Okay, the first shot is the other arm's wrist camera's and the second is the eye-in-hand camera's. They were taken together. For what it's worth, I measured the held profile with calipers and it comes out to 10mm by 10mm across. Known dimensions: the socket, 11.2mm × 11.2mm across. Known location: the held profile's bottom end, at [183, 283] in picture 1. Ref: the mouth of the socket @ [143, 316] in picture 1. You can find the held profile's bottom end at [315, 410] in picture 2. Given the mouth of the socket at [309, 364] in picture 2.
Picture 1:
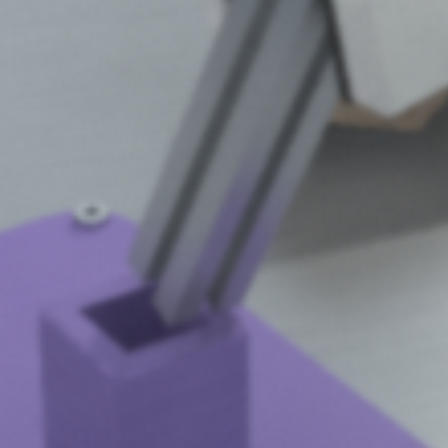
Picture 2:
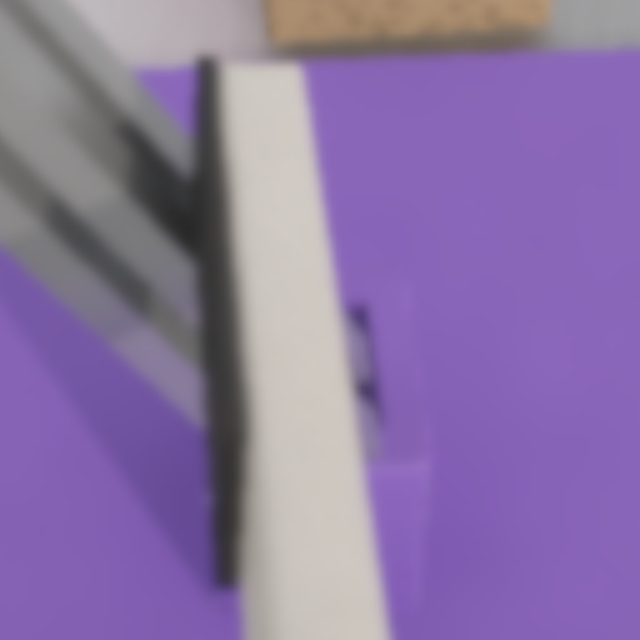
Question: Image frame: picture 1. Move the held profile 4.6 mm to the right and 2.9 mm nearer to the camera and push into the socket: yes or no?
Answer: No. That move goes the wrong way. Tilt the held profile's top 16.8 deg to the left and 16.6 deg further from the camera, pivoting on its lower end. Move the held profile 4.6 mm to the left and 2.9 mm nearer to the camera. Then slide it straight in.
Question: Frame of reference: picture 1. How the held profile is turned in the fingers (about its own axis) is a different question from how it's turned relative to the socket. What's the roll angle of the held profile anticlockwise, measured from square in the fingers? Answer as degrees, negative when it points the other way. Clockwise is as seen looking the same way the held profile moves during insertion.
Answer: 1.3
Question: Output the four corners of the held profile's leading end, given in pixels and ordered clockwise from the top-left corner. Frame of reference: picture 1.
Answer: [125, 260], [197, 242], [241, 306], [168, 325]
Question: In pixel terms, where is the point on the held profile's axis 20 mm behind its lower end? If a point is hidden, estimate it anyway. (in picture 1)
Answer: [235, 162]
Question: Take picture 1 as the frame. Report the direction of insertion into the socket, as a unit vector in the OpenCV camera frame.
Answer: [0.04, 0.90, 0.44]
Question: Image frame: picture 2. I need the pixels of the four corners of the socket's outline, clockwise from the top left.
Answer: [239, 306], [368, 302], [384, 426], [248, 430]
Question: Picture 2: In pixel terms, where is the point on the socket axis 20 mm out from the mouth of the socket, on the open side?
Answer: [310, 225]
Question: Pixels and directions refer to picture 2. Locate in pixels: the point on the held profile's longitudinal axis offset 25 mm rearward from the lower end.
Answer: [188, 280]
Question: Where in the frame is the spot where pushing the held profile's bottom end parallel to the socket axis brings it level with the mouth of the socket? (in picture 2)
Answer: [315, 426]
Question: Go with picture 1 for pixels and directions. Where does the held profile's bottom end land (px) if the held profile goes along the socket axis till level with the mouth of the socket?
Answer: [183, 302]
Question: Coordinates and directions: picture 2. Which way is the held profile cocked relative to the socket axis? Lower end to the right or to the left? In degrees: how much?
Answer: right, 22.0 deg
